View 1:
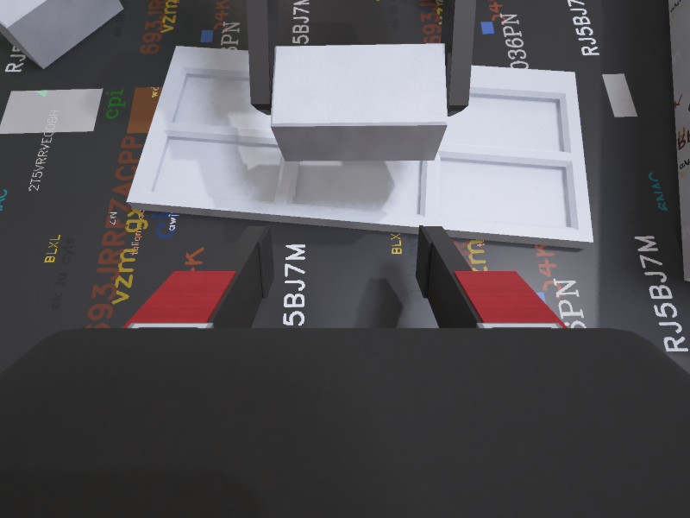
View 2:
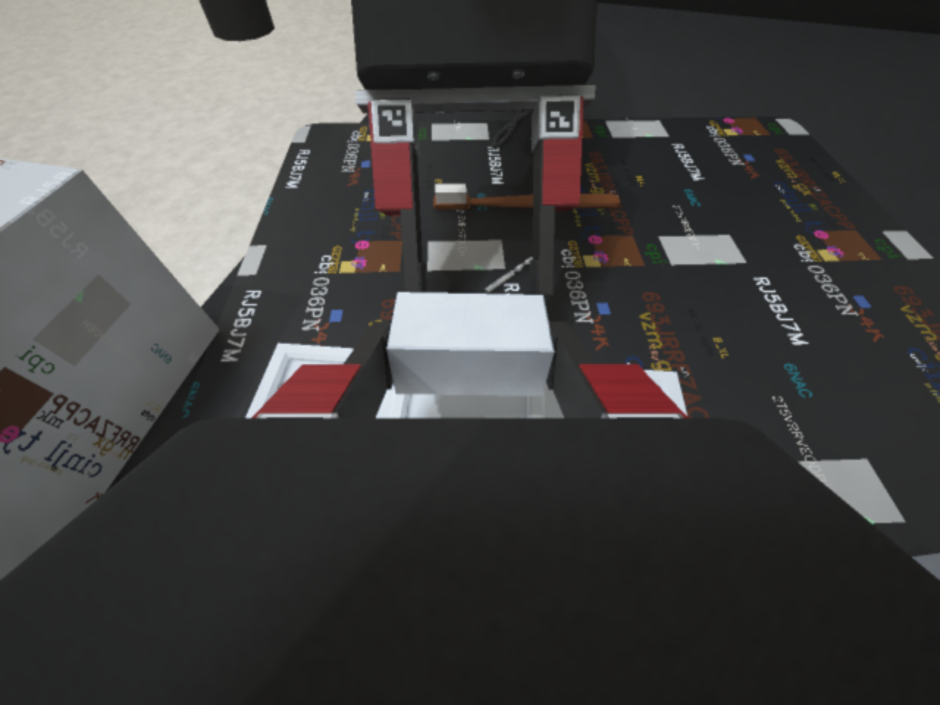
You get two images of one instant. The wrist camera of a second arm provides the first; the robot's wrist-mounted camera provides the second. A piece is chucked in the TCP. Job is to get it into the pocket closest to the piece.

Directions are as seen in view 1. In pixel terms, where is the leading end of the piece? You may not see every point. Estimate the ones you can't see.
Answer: (359, 126)
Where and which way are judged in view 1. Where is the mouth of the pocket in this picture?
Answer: (358, 177)
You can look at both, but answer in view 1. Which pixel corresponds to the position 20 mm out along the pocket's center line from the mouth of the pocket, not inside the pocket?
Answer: (359, 151)
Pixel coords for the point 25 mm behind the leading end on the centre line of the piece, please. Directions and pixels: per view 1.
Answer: (358, 86)
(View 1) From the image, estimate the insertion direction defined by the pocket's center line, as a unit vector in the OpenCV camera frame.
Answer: [0.02, 0.35, 0.94]
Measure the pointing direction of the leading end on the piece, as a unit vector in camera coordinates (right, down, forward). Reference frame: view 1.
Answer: [0.04, 0.21, 0.98]
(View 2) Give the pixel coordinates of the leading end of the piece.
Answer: (469, 366)
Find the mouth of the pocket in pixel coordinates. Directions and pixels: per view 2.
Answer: (468, 396)
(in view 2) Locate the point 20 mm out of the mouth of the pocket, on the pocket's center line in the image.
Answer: (468, 374)
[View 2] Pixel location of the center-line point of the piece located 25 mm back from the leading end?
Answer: (470, 322)
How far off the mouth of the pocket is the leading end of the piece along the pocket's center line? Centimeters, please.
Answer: 3.17 cm
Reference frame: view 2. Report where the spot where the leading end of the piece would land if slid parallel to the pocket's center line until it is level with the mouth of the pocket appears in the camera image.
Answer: (468, 402)
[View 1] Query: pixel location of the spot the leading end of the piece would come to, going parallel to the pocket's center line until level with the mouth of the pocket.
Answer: (358, 170)
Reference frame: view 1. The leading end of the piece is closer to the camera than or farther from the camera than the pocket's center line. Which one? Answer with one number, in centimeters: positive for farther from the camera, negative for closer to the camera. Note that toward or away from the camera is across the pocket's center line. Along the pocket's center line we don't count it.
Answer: +0.32
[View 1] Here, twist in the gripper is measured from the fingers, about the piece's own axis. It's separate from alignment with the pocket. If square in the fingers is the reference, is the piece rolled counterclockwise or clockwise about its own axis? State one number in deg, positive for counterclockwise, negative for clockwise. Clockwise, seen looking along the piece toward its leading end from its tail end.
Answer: 0
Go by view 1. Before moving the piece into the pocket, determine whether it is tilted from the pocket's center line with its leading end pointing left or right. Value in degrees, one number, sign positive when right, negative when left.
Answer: +1
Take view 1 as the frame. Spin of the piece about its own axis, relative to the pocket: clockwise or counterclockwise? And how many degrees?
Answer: counterclockwise, 5°
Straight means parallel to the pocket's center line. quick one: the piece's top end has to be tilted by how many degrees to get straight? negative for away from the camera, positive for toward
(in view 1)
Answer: -8°
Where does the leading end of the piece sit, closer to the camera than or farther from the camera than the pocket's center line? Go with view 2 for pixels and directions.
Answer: closer
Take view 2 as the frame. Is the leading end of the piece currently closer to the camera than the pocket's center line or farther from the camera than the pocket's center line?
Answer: closer
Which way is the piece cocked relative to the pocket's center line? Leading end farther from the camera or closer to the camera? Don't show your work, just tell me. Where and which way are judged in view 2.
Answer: closer
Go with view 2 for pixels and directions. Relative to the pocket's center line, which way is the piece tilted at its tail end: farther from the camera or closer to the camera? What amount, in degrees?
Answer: farther, 8°
